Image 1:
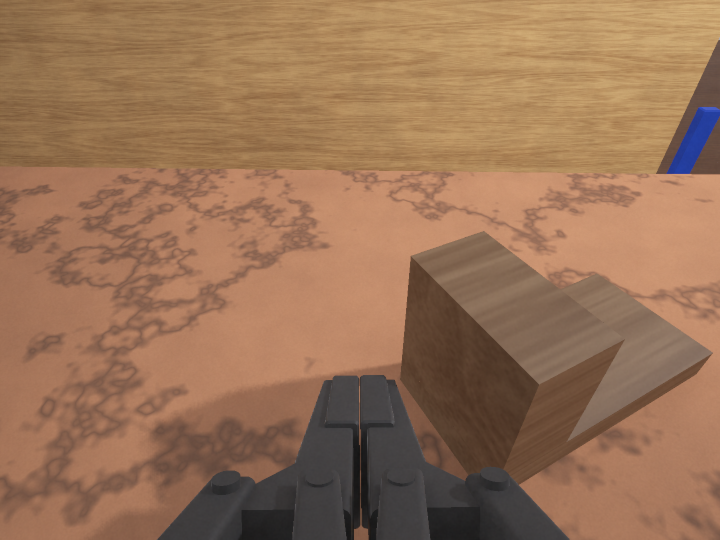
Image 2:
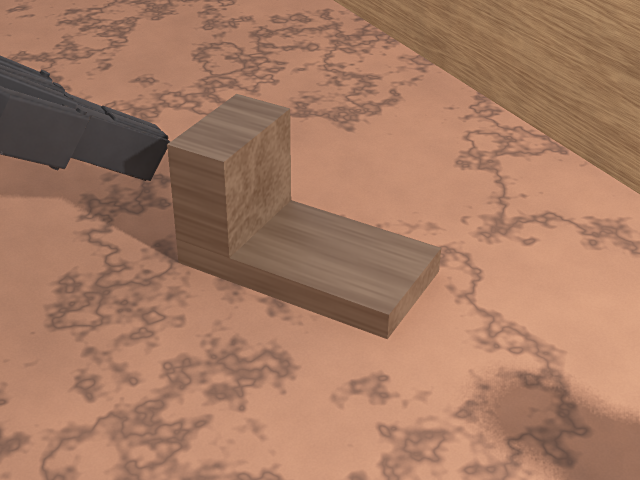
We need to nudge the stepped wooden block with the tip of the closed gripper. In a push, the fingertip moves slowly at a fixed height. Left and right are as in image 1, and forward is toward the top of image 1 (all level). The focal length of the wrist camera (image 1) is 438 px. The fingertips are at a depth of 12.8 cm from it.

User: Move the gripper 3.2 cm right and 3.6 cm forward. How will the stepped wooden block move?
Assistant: It slides, and turns clockwise by about 15° (seen from above).

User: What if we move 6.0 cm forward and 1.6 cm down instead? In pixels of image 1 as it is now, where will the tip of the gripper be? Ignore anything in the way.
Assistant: (360, 310)

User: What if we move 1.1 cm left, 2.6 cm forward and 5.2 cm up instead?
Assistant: (314, 216)

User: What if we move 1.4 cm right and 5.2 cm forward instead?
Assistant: (395, 295)

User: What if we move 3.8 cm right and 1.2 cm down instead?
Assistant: (483, 437)

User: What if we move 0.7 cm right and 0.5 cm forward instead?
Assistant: (383, 402)

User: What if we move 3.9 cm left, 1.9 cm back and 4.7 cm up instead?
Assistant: (156, 369)

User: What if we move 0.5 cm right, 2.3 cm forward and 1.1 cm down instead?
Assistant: (375, 376)
